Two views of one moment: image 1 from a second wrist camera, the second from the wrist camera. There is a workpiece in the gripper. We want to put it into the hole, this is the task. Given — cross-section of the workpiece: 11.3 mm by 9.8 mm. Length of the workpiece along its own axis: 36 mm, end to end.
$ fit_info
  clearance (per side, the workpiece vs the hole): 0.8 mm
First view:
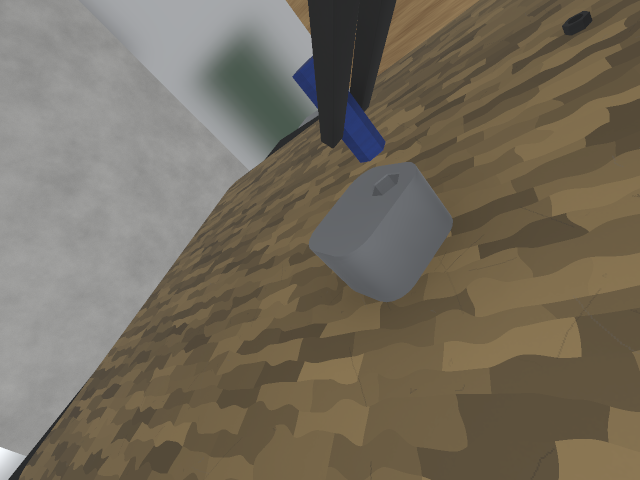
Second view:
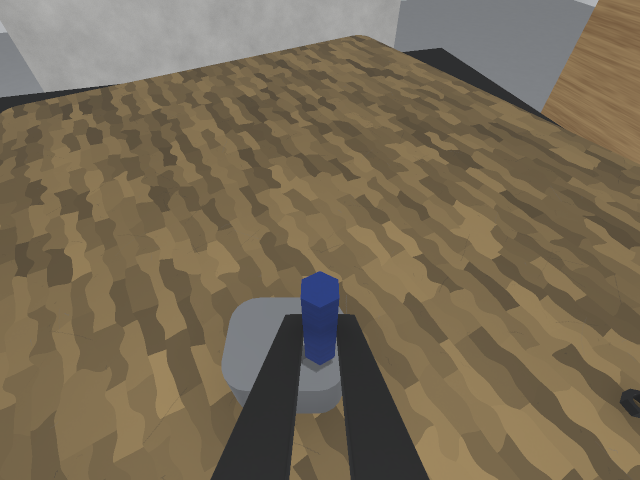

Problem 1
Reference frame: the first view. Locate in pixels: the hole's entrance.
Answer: (384, 184)

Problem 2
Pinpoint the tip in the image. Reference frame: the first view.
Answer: (372, 152)

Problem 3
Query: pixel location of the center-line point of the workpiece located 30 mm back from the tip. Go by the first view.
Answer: (318, 81)

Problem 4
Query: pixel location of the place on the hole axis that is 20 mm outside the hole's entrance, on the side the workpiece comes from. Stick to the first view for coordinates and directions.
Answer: (353, 144)

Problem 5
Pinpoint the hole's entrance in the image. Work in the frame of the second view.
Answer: (316, 353)

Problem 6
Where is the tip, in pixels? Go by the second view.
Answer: (319, 349)

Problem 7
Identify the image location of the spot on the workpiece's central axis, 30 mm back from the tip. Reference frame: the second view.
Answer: (319, 301)

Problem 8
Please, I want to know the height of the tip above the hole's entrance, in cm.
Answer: 1.42 cm

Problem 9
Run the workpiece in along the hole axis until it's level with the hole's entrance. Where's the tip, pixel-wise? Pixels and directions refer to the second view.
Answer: (319, 365)

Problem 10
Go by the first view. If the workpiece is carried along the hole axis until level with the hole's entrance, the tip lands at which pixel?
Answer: (394, 180)

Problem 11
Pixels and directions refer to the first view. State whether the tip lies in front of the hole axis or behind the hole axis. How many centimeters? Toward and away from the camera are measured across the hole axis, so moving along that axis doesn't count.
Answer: in front, 0.29 cm

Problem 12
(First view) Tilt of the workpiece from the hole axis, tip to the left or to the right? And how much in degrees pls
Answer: 0°

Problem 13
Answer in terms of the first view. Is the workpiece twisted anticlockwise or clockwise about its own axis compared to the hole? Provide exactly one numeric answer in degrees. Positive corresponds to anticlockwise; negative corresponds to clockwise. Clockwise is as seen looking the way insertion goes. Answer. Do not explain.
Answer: 0

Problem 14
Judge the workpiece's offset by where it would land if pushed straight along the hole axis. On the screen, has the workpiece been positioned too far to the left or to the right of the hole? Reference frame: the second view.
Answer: It has been positioned too far to the right.
